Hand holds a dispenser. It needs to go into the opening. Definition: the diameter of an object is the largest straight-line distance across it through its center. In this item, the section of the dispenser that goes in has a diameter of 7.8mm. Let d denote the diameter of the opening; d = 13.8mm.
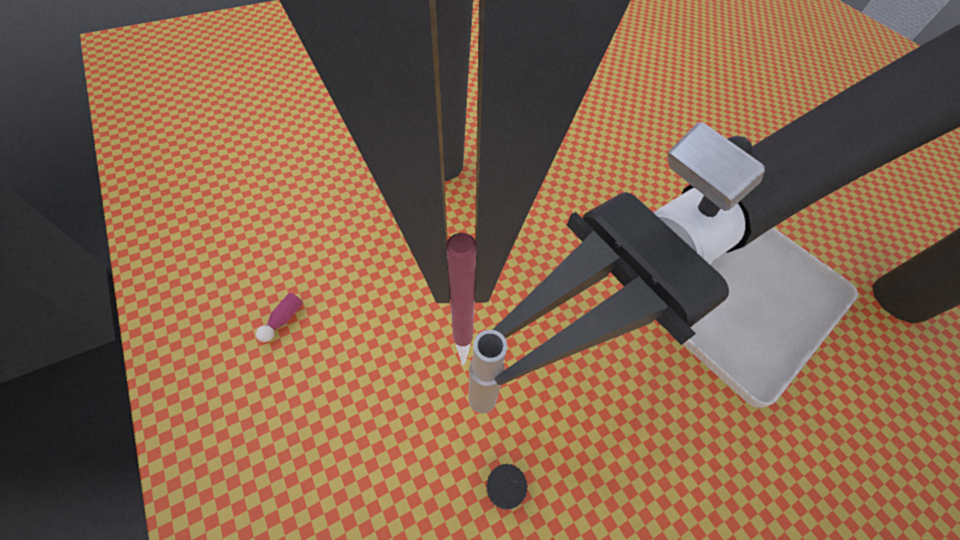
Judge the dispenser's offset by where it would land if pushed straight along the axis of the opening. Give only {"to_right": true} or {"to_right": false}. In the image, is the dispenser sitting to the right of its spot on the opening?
{"to_right": false}
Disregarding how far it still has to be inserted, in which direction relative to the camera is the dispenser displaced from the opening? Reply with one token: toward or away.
toward
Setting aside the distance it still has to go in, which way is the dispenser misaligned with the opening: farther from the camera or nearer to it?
Nearer
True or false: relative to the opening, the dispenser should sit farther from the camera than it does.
True
